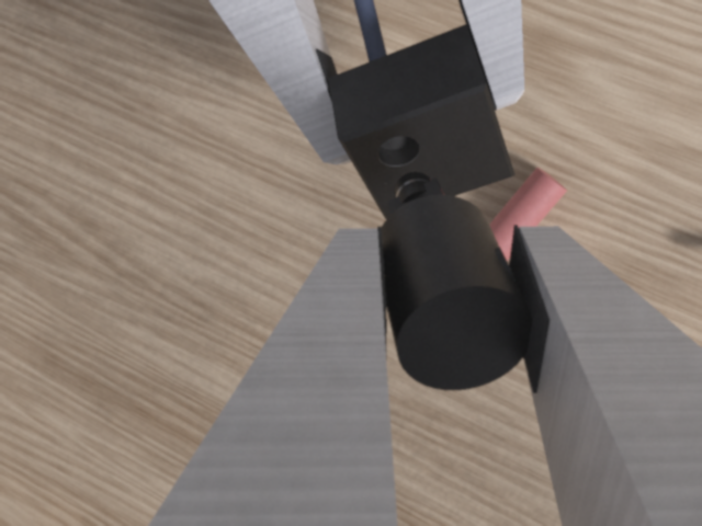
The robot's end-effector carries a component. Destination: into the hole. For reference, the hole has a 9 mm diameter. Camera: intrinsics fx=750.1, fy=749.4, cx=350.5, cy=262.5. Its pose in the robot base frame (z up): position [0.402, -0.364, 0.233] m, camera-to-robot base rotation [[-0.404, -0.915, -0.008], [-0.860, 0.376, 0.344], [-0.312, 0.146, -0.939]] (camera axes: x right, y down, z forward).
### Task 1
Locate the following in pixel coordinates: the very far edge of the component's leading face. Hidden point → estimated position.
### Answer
(417, 203)

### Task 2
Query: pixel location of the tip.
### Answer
(413, 188)

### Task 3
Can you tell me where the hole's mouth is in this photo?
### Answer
(399, 151)

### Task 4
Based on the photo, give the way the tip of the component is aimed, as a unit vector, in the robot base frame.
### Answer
[0.57, 0.15, -0.81]

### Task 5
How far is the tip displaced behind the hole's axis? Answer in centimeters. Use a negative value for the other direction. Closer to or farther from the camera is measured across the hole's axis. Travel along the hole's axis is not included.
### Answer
-0.10

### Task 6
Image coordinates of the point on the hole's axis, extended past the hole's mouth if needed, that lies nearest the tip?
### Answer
(408, 192)

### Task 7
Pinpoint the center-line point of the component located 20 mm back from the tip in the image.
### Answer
(431, 242)

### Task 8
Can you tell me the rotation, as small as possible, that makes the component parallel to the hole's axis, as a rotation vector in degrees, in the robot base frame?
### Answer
[-5, -17, -7]

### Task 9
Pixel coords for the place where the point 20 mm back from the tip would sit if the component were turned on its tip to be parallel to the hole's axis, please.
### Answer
(431, 267)

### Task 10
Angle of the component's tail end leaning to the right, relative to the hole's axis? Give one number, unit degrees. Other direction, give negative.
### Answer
3.0

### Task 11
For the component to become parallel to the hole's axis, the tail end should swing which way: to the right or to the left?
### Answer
Left

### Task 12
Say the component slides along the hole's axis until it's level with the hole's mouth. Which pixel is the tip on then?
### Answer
(403, 147)

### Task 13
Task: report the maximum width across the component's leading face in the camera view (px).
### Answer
37

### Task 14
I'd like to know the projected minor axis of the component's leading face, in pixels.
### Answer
31

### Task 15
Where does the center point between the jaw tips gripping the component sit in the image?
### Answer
(444, 260)

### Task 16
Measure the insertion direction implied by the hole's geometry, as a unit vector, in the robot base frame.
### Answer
[0.79, 0.00, -0.62]

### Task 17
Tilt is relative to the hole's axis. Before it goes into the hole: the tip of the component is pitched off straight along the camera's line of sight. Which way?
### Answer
Away from the lens

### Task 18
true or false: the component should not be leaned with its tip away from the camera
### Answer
true
